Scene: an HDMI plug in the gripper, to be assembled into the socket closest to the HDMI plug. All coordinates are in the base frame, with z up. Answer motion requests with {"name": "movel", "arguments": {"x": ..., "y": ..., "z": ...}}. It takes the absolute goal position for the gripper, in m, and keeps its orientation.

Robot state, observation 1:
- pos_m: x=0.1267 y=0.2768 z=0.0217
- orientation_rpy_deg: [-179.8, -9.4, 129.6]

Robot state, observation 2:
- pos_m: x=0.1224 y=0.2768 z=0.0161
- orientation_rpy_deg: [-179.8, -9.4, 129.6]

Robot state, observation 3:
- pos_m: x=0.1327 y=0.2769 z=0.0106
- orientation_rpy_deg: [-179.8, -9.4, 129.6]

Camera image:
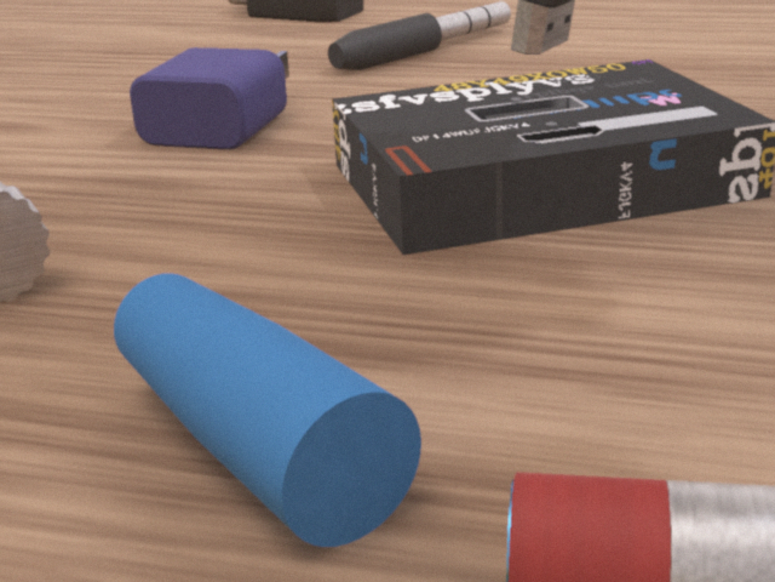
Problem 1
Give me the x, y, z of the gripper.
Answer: x=0.1327 y=0.2769 z=0.0106

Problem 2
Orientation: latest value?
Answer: [-179.8, -9.4, 129.6]

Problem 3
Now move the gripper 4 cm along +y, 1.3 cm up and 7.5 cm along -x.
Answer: {"name": "movel", "arguments": {"x": 0.0577, "y": 0.3169, "z": 0.0236}}

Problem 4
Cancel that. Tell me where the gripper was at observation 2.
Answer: x=0.1224 y=0.2768 z=0.0161

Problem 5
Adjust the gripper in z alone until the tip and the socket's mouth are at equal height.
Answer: {"name": "movel", "arguments": {"x": 0.1327, "y": 0.2769, "z": -0.0058}}
